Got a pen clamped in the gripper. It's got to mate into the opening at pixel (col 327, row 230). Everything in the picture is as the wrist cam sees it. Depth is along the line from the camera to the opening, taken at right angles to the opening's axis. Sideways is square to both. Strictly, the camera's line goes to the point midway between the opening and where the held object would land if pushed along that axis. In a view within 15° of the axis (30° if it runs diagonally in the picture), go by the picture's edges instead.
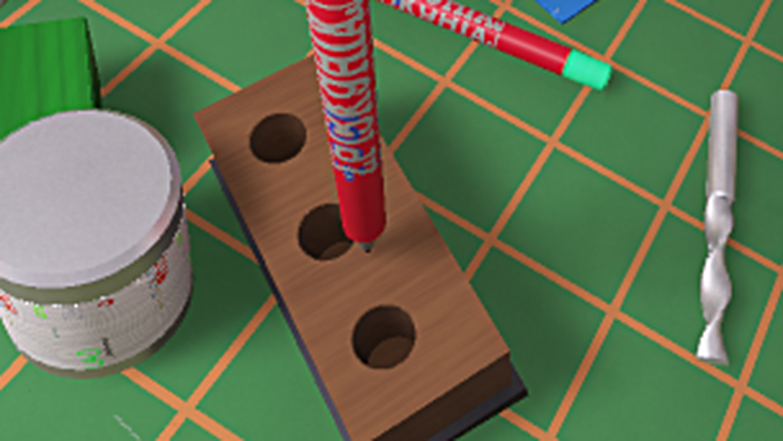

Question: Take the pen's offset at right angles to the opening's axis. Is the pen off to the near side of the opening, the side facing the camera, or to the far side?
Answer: near
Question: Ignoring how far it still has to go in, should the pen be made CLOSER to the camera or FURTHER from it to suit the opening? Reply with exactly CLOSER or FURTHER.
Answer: FURTHER
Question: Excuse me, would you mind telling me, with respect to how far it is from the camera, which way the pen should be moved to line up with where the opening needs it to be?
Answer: Farther from the camera
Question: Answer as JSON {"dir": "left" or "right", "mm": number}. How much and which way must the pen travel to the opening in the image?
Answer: {"dir": "left", "mm": 6.9}
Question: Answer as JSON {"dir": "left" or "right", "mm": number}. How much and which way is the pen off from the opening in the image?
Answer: {"dir": "right", "mm": 6.9}
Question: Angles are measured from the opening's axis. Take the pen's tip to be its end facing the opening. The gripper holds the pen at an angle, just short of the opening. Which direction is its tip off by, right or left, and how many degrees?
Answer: Left, 4 degrees
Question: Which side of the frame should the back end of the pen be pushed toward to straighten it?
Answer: Left
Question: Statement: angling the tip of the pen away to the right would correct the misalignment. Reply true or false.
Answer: true
